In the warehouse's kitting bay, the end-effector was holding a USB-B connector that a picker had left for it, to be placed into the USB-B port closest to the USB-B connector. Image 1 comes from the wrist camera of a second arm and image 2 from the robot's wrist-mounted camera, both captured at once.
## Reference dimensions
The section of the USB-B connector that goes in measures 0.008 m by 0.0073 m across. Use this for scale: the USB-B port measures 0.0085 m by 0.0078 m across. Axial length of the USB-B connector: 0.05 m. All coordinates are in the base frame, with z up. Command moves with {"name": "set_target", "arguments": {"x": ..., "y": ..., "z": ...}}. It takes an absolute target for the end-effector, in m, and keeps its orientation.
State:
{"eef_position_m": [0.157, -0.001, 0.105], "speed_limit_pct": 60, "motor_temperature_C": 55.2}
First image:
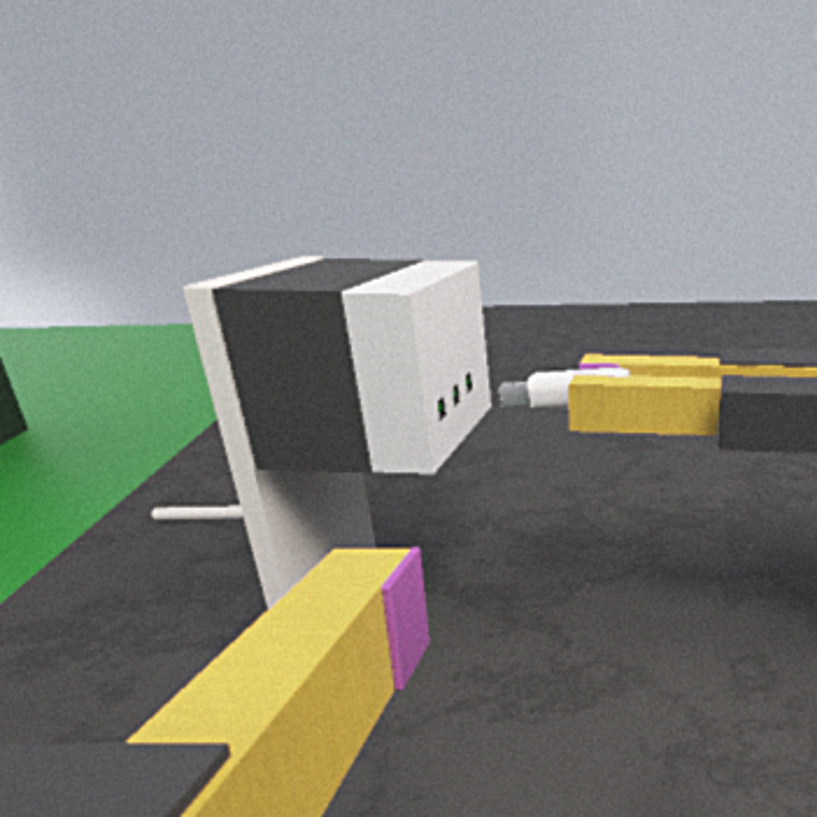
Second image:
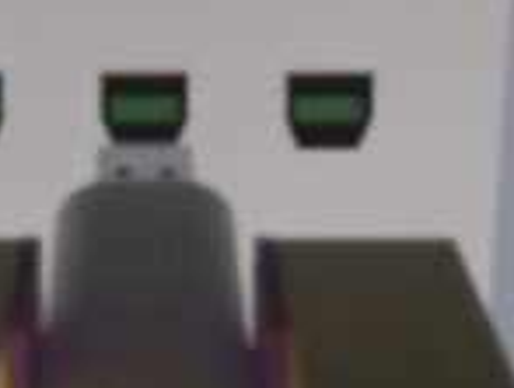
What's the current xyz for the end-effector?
[0.157, -0.001, 0.105]

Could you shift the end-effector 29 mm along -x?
{"name": "set_target", "arguments": {"x": 0.128, "y": -0.001, "z": 0.105}}

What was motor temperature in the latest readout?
55.2 C
